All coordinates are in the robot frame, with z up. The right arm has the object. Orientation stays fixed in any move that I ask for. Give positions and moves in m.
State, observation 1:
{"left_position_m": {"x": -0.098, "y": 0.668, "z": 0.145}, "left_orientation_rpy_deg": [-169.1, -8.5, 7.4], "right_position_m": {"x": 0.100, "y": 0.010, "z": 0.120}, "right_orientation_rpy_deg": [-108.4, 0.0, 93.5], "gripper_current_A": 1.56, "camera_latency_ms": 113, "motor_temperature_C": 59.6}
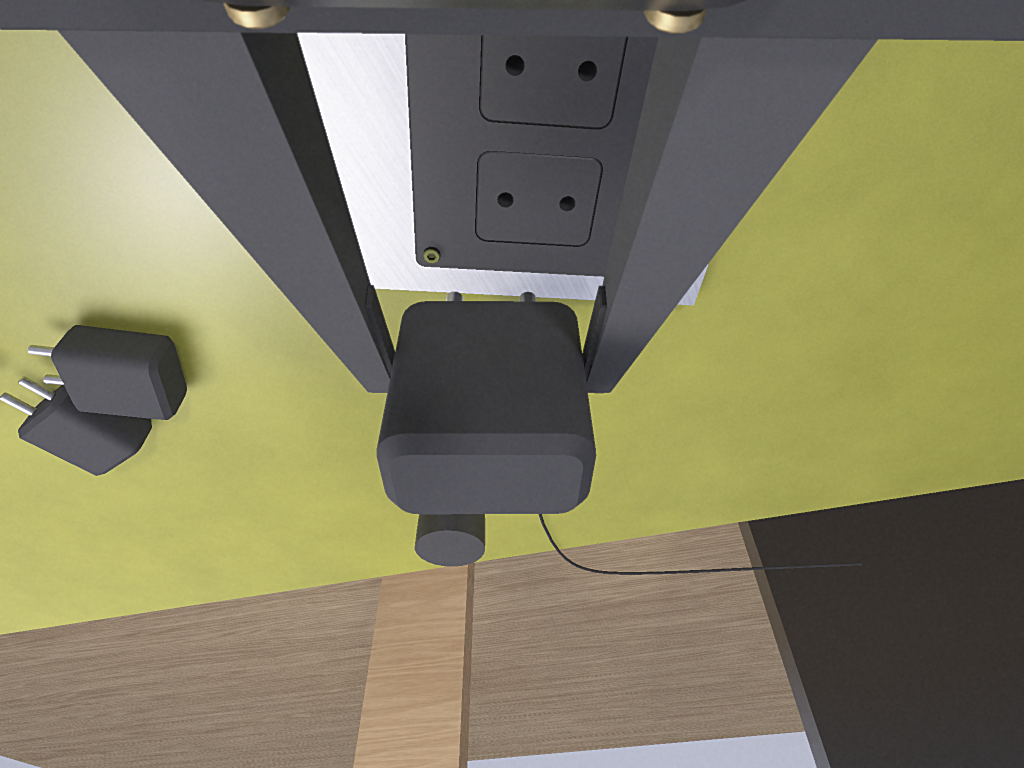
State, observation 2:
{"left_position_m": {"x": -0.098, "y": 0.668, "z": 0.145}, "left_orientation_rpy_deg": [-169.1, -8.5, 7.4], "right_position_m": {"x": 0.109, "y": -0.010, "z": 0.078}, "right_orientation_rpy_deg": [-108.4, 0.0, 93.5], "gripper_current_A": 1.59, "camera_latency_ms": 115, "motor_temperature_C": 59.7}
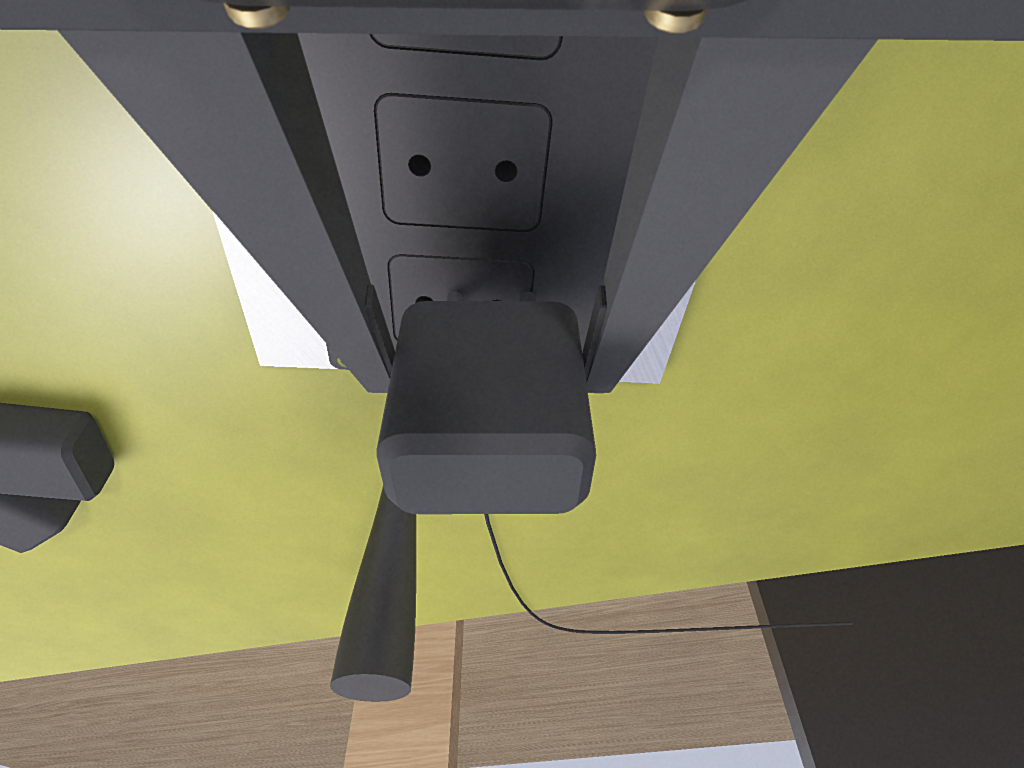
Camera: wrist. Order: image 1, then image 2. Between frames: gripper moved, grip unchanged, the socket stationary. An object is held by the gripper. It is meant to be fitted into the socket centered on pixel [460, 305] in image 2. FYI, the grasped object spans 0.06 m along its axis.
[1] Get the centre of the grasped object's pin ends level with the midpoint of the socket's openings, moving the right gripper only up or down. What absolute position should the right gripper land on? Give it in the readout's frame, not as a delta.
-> {"x": 0.109, "y": -0.010, "z": 0.078}
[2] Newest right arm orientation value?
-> [-108.4, 0.0, 93.5]
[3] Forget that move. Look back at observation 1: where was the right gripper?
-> {"x": 0.100, "y": 0.010, "z": 0.120}
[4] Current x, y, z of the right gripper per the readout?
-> {"x": 0.109, "y": -0.010, "z": 0.078}
